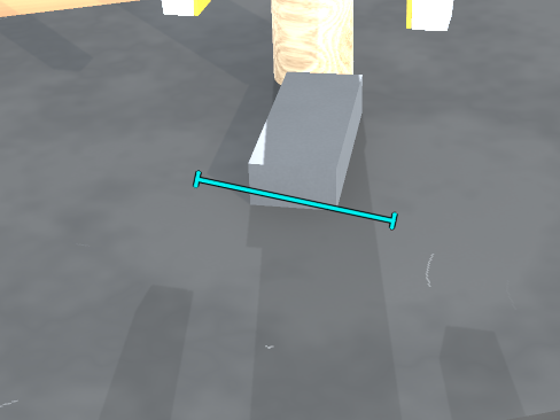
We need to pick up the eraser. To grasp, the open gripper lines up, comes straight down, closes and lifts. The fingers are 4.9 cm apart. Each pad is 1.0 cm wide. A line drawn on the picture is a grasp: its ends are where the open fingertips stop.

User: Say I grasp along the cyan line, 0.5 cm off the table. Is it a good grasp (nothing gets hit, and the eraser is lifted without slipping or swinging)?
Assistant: No
